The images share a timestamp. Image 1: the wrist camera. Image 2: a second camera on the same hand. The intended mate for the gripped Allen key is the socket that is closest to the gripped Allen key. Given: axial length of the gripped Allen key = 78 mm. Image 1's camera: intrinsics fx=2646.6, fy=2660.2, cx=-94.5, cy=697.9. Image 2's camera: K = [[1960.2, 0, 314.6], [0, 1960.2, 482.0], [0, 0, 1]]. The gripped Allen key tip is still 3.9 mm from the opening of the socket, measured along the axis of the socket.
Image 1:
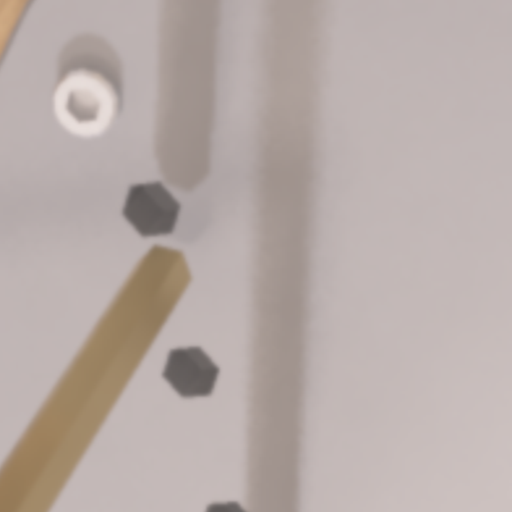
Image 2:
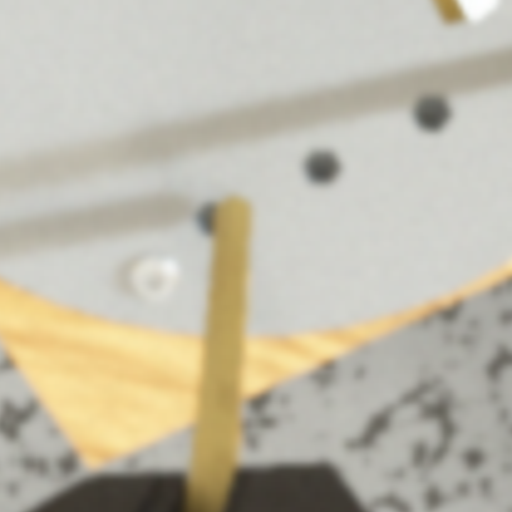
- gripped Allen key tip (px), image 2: (235, 211)
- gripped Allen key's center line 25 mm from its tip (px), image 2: (227, 310)
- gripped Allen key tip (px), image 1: (164, 270)
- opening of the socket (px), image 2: (214, 220)
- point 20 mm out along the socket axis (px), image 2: (212, 305)
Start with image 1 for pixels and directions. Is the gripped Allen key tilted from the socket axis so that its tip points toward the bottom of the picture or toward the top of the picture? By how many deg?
down, 1°
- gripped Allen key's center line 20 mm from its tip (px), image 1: (94, 379)
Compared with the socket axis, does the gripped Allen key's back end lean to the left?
no
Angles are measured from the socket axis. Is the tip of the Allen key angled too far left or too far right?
Too far left
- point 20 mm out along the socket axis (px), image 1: (65, 315)
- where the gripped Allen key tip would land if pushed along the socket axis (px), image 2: (235, 195)
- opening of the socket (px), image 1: (151, 209)
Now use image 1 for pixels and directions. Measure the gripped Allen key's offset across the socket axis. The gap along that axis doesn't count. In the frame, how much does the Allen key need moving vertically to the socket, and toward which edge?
2.9 mm, toward the top edge
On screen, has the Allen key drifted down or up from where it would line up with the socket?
Down
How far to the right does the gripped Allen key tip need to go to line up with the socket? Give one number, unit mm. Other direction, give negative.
-2.5
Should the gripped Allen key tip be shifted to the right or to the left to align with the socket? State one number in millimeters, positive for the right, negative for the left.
-2.5
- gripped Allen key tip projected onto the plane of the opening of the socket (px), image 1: (180, 250)
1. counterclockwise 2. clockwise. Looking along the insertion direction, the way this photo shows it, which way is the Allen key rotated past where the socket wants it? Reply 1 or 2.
2
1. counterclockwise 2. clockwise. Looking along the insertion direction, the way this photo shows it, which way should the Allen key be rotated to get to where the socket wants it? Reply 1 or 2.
1
